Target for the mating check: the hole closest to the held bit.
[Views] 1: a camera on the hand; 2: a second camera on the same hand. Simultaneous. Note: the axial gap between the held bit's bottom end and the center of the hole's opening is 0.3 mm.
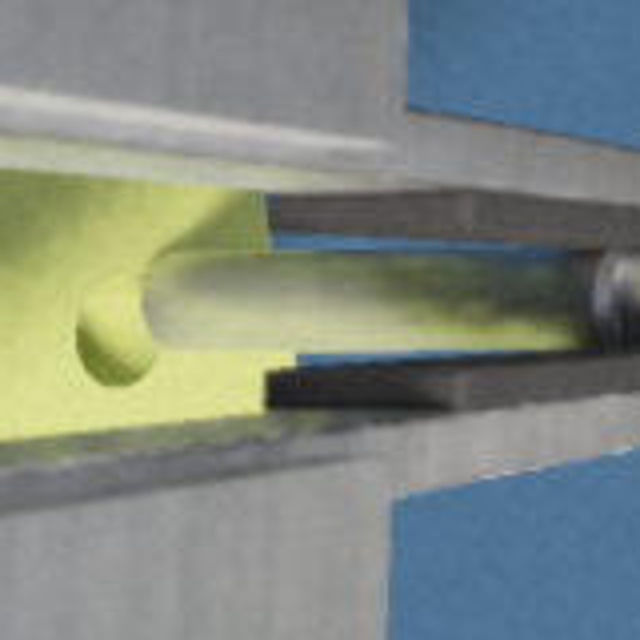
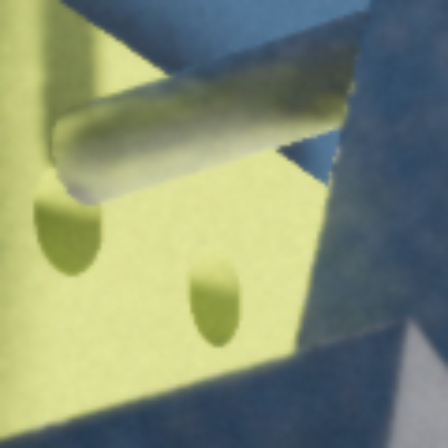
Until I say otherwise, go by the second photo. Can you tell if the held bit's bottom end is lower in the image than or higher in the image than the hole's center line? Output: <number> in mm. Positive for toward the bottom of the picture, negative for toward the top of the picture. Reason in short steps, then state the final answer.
Leading end at [76, 158], hole at [69, 218]
Gap along the axis ≈ 0.3 mm
Pushed straight in, it lands at [72, 159]
Its miss has a component of 56.5 px toward the top of the picture
Scale that way ≈ 15.73 px/mm
Offset = 56.5 / 15.73 = 3.6 mm
So: -3.6
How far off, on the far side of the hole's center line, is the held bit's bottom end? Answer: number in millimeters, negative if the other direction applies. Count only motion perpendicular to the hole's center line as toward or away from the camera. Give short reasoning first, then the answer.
The second photo: leading end at [76, 158], hole at [69, 218]
The first photo: leading end at [171, 301], hole at [123, 330]
Let g be the gap along the axis, d the offset away from the second photo's camera, and s the offset downward in the second photo
s ≈ -3.6 mm
In the second photo it looks 1.0 mm out along the axis: 0.82 g + 0.57 d + 0.01 s = 1.0
In the first photo it looks -2.0 mm across the axis (down is positive): 0.61 d + 0.79 s = -2.0
Solving: g = 0.3 mm, d = 1.4 mm
So: 1.4
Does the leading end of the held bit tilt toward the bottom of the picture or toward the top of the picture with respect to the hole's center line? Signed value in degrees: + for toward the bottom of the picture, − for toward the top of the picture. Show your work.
Leading end at [76, 158]
10 mm back along its center line: [208, 115]
If it were straight, that would be at [210, 122]
The difference has a component of 7.5 px toward the top of the picture
At about 15.79 px/mm, that's 7.5 / 15.79 = 0.5 mm
Its back end leans asin(0.5 / 10) = 3° that way, so its leading end points toward the bottom of the picture
So: 3
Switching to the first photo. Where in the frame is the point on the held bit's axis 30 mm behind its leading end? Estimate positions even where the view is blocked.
[618, 298]
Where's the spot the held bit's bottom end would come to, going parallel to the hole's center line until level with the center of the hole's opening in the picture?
[167, 301]
